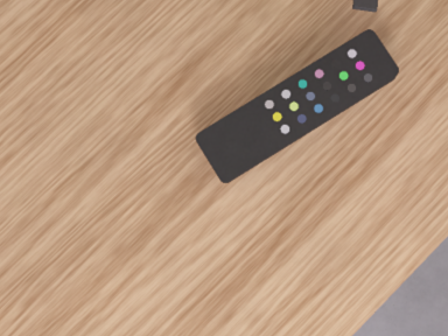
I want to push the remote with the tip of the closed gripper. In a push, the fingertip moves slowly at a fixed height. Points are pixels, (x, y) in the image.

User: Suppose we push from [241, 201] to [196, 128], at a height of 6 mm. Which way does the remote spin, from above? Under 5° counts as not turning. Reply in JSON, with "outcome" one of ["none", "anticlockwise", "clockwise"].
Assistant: {"outcome": "clockwise"}
